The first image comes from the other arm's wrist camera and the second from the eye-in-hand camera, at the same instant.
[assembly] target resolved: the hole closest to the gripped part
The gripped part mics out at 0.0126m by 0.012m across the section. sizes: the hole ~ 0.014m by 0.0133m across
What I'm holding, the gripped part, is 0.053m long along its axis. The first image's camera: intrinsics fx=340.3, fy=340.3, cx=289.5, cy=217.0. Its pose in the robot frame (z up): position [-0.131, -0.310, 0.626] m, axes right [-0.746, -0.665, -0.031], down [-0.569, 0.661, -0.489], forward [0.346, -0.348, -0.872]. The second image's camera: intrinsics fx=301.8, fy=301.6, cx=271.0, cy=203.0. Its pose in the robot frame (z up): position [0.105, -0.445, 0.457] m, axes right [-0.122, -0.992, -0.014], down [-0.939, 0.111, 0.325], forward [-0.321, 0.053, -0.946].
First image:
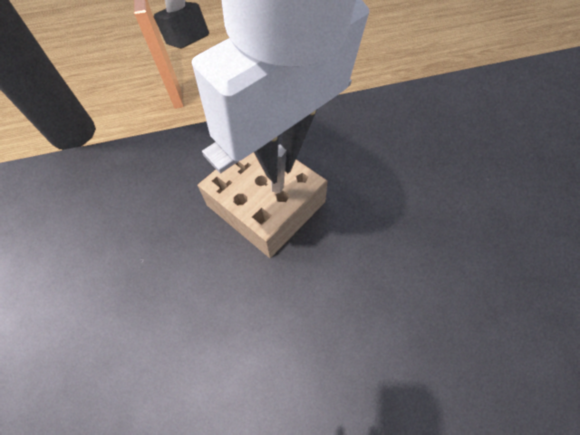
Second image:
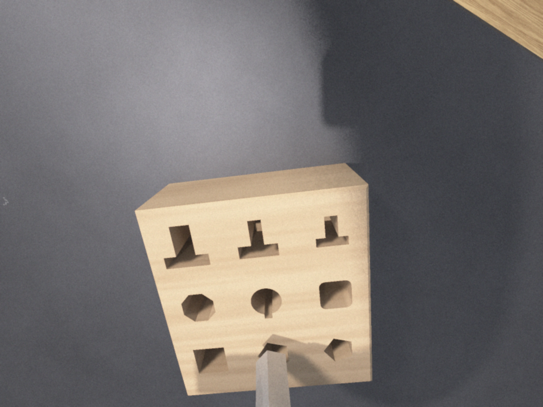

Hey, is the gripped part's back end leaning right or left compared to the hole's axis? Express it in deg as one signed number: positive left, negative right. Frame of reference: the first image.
-5
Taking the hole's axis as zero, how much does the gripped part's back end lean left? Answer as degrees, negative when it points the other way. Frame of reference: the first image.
-5
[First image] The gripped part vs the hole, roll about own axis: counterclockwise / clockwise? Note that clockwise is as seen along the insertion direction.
clockwise
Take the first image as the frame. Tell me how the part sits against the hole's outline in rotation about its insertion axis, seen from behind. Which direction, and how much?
Clockwise, 7 degrees
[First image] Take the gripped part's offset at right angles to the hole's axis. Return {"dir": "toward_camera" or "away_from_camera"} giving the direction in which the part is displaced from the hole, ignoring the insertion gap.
{"dir": "away_from_camera"}
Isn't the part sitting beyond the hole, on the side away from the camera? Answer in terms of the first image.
Yes
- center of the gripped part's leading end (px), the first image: [277, 187]
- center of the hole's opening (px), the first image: [282, 196]
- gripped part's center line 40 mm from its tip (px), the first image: [277, 161]
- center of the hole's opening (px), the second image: [274, 355]
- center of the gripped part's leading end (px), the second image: [272, 361]
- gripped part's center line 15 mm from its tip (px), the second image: [274, 397]
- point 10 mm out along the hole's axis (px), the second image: [274, 374]
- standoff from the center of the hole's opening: 9.1 mm
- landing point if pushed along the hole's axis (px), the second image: [272, 344]
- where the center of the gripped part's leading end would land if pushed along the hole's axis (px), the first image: [277, 193]
